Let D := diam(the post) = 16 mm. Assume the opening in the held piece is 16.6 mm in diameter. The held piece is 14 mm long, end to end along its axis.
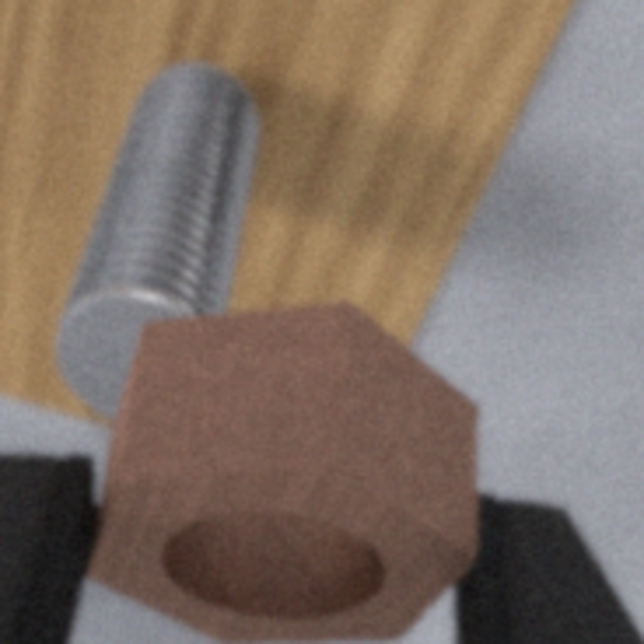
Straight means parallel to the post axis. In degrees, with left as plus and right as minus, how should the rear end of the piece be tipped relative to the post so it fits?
+3°
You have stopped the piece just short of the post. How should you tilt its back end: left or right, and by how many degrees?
Left, 3°
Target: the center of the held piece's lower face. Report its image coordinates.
(287, 417)
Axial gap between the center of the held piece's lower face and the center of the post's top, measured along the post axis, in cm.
1.9 cm
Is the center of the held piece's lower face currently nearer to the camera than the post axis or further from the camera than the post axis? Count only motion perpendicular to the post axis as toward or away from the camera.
Nearer
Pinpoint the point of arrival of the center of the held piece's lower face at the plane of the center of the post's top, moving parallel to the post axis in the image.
(301, 286)
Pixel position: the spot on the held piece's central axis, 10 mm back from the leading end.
(277, 527)
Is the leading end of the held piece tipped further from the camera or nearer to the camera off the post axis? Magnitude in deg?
Nearer, 17 deg
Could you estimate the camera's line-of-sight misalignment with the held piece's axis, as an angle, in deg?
55 deg
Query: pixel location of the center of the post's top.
(134, 363)
